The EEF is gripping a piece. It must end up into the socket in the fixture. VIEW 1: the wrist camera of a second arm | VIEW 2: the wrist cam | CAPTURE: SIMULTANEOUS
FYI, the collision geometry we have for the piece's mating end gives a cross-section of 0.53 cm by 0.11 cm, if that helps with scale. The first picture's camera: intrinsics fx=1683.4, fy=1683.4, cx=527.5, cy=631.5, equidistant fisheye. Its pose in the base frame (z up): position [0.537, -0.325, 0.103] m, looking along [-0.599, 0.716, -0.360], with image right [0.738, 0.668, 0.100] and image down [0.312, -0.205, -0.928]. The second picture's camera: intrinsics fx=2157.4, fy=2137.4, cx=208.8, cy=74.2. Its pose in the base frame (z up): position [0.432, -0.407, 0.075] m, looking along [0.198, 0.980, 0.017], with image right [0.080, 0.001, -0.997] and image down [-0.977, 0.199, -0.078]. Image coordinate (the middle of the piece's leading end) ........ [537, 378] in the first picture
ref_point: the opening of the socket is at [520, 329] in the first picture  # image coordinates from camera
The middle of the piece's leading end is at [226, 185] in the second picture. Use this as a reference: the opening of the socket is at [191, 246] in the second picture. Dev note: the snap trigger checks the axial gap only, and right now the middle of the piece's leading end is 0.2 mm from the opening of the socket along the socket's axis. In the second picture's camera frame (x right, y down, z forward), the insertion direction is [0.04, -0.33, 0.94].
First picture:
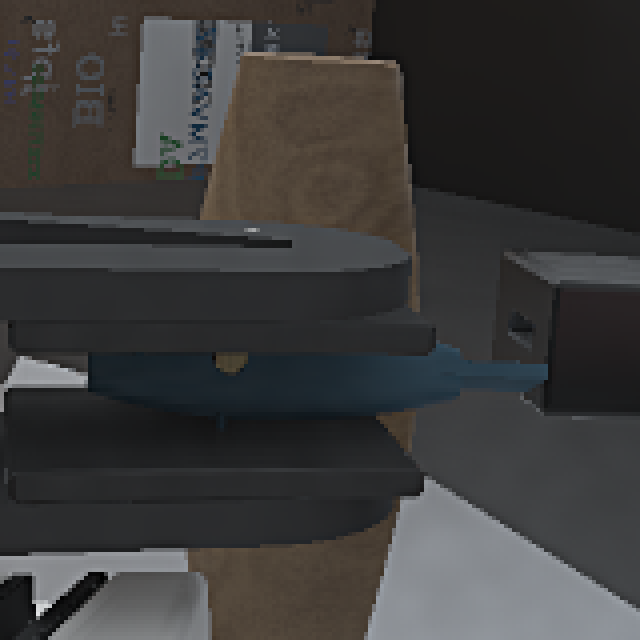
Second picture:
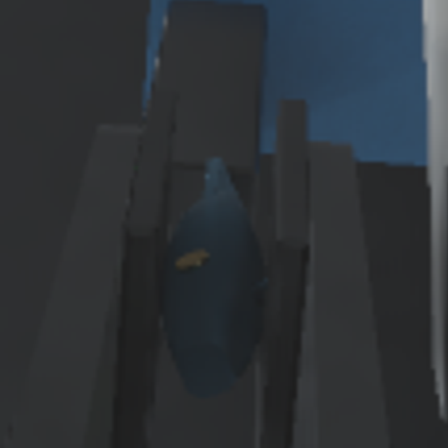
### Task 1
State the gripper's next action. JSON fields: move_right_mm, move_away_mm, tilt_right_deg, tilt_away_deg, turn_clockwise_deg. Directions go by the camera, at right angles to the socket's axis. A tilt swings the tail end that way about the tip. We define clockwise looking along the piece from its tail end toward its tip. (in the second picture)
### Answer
{"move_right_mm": -2.3, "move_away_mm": 5.8, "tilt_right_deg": 0, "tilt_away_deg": 0, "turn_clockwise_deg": 25}
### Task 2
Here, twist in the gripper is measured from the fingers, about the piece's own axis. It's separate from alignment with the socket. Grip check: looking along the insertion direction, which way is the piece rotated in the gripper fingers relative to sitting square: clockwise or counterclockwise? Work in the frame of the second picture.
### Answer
Counterclockwise
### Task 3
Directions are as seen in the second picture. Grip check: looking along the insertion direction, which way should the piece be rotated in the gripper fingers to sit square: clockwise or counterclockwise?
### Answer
Clockwise
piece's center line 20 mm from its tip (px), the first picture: [268, 369]
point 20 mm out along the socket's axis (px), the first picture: [260, 321]
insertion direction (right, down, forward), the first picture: [0.95, -0.02, 0.31]
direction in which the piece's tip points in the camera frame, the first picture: [0.95, -0.01, 0.31]
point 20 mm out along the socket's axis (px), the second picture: [177, 355]
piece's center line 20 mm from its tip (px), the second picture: [214, 289]
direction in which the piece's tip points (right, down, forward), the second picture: [0.05, -0.33, 0.94]
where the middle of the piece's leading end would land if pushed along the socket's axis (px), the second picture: [226, 184]
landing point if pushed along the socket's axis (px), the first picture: [539, 378]
